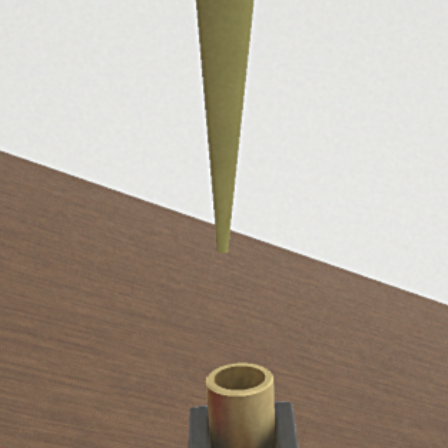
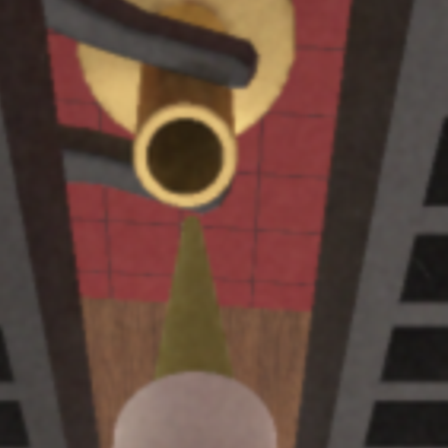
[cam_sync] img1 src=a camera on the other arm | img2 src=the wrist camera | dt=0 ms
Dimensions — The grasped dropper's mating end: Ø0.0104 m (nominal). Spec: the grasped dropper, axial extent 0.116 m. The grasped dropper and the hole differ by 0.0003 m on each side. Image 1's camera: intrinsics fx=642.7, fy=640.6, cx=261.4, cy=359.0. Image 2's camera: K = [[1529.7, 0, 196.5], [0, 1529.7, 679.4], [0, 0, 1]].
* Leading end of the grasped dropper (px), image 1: [222, 251]
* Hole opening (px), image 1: [239, 377]
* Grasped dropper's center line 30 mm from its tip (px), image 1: [224, 81]
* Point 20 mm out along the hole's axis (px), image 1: [234, 287]
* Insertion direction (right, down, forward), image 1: [0.03, 0.89, 0.45]
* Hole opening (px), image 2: [185, 157]
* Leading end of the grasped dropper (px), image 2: [191, 223]
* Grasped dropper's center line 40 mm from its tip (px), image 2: [194, 401]
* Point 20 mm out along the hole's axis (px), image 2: [184, 214]
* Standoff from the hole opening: 27.3 mm
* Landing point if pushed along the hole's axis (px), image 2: [191, 144]
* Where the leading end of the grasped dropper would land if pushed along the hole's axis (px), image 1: [230, 376]

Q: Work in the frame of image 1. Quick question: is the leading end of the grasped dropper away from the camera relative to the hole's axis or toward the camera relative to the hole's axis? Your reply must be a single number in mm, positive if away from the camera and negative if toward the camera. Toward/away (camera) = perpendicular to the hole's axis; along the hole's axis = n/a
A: 0.6

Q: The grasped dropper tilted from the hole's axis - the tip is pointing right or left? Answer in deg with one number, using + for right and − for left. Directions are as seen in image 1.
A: -4

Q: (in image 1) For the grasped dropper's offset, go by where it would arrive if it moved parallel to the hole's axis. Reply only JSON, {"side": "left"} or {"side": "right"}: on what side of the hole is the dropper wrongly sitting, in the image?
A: {"side": "left"}

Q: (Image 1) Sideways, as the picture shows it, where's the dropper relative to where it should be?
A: Too far left

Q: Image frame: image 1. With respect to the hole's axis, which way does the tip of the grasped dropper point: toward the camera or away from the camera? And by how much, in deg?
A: Toward, 1 degree

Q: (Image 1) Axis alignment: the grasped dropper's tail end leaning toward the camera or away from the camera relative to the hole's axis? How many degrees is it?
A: Away, 1 degree
